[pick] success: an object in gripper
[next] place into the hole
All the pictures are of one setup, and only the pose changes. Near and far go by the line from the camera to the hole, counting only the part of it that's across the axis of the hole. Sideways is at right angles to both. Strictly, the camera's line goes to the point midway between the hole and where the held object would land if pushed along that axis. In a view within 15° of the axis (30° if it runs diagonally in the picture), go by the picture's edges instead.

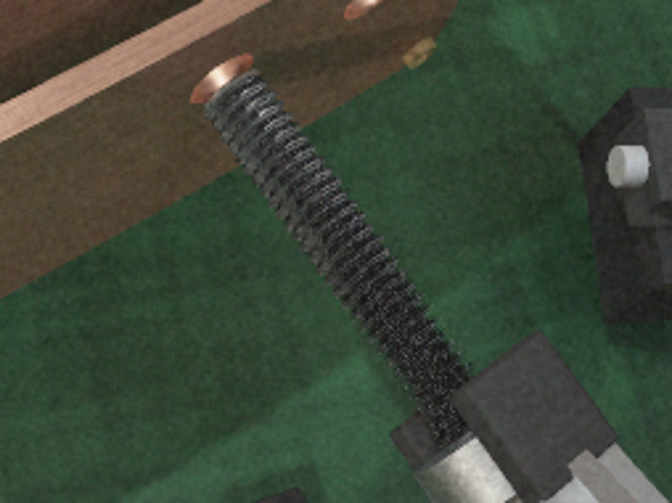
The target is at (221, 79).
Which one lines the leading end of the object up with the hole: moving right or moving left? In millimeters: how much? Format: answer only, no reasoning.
0 mm

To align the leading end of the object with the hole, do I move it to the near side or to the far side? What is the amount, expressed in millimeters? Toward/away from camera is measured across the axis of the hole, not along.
0 mm

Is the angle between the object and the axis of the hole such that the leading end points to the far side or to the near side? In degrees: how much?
0 degrees

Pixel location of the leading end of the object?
(231, 91)

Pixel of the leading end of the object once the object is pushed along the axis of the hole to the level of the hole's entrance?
(222, 79)

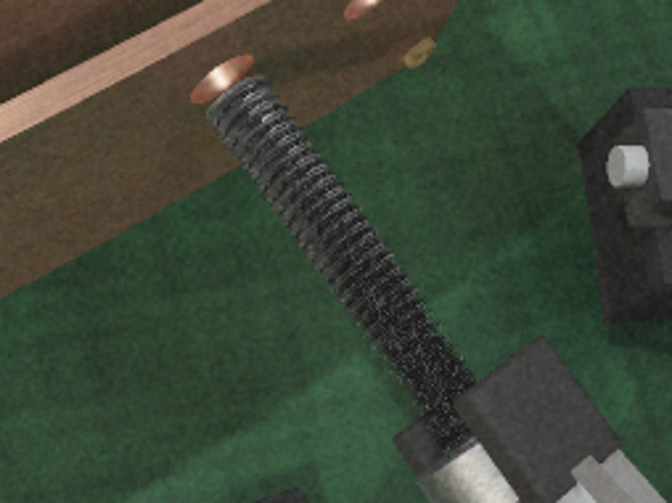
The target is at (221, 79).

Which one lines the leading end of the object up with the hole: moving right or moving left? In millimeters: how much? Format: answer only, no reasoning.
0 mm

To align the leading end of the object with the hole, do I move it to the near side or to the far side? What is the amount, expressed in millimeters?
0 mm

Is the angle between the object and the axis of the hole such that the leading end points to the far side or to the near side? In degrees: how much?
0 degrees

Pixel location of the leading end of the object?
(234, 96)

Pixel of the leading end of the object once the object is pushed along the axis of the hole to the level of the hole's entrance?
(221, 79)

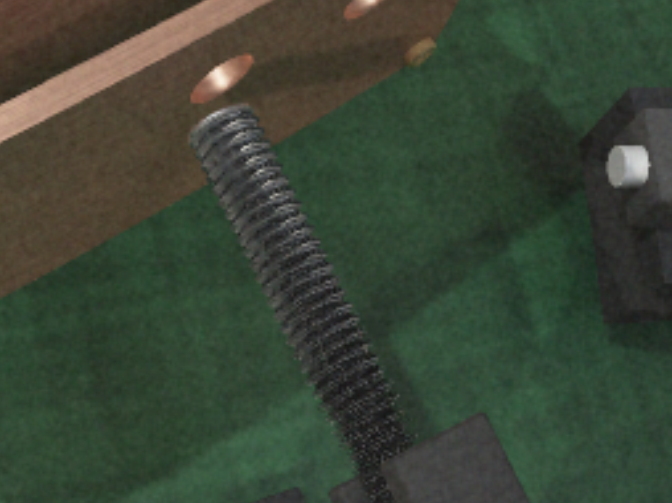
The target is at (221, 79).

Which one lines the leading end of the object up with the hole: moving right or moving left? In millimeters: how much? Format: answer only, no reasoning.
4 mm right

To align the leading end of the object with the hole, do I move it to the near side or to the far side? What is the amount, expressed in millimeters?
1 mm to the far side

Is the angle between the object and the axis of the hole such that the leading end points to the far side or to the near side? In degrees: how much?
3 degrees to the far side

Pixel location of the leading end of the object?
(219, 122)

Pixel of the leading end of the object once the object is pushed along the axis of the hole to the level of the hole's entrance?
(198, 92)

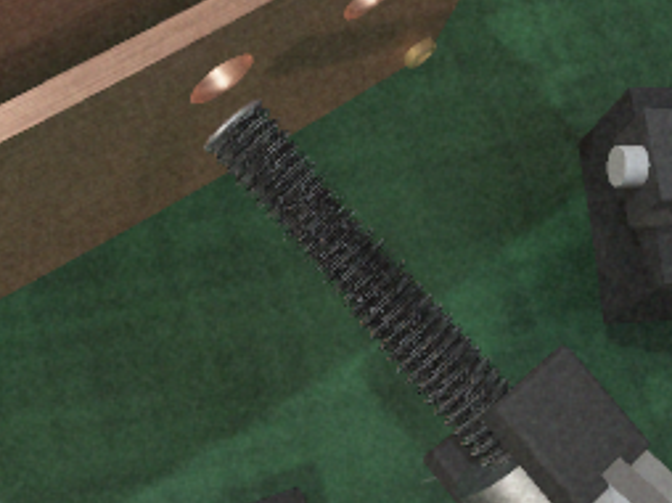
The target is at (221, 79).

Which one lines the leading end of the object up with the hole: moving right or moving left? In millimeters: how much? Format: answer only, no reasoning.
2 mm right

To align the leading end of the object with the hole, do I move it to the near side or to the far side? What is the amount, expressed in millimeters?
7 mm to the far side

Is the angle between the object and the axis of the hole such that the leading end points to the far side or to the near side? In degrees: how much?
9 degrees to the near side

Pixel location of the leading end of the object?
(231, 122)

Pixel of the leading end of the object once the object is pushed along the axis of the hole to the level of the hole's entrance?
(197, 76)

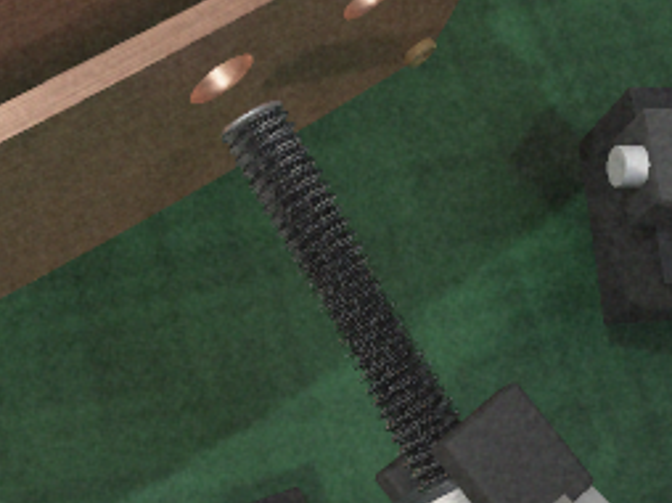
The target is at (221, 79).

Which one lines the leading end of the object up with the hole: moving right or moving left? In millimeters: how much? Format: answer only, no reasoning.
0 mm

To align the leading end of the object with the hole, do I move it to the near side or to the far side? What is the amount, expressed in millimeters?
2 mm to the near side

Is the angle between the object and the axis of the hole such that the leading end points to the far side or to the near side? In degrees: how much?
4 degrees to the near side

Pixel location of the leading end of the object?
(250, 117)

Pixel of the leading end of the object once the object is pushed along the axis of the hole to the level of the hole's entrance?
(224, 82)

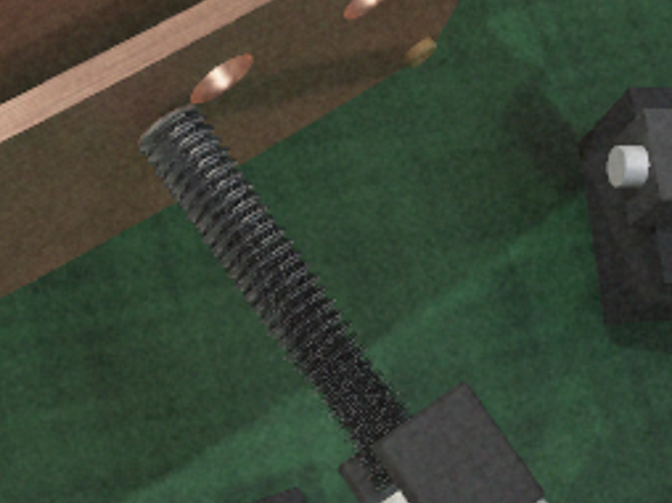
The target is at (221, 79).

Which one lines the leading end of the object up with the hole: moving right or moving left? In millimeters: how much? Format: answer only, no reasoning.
10 mm right

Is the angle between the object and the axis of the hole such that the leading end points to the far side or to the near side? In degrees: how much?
1 degree to the near side

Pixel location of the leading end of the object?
(166, 125)

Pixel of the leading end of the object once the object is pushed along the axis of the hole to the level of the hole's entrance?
(159, 114)
